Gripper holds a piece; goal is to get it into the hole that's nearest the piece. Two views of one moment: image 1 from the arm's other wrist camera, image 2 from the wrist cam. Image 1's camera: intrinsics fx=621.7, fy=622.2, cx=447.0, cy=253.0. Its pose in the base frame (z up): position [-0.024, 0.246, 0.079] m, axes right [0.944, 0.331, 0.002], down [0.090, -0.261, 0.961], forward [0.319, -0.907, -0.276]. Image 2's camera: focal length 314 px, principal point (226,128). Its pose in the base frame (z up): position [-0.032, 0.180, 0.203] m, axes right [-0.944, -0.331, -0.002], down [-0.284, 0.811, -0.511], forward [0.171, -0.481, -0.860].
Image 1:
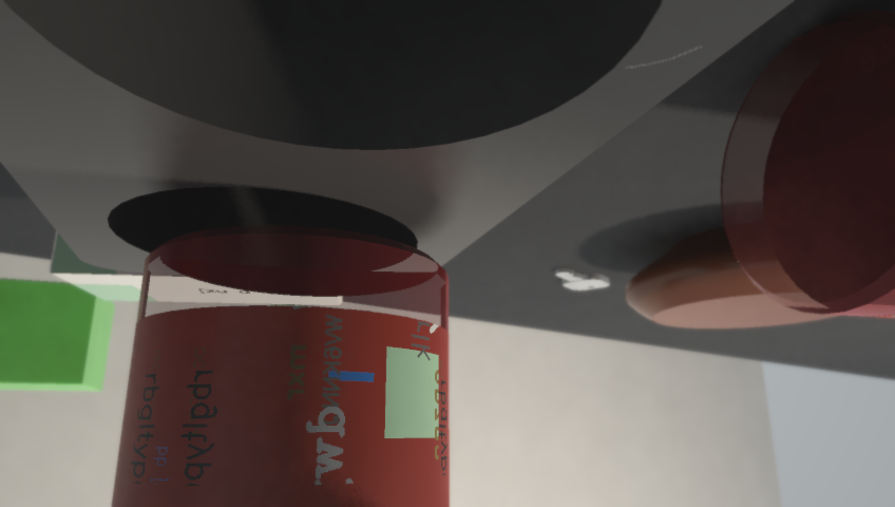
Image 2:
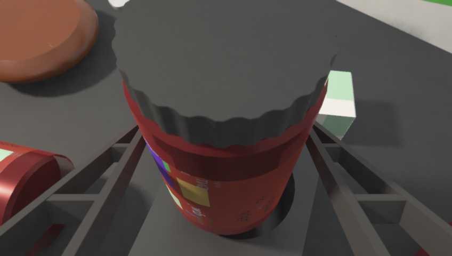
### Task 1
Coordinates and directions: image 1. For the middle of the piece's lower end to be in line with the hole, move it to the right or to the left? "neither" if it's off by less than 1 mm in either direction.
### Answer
left
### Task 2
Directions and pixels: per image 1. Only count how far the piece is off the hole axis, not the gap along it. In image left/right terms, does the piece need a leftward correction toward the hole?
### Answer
Yes
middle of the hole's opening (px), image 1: (272,242)
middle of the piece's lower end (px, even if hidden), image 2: (226,178)
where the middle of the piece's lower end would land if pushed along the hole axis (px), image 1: (306,241)
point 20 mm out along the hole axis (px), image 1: (264,339)
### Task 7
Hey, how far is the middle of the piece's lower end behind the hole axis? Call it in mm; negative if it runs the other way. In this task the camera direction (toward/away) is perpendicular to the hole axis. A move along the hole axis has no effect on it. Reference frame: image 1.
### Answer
-2.1
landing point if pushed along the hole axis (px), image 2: (226,182)
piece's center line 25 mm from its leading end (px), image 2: (226,158)
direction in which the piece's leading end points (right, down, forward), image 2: [0.00, 0.51, 0.86]
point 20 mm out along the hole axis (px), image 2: (240,167)
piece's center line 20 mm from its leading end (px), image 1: (298,368)
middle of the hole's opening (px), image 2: (239,182)
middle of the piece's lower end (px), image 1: (304,268)
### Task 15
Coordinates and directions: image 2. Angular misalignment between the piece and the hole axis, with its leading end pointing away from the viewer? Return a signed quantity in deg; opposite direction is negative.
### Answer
0
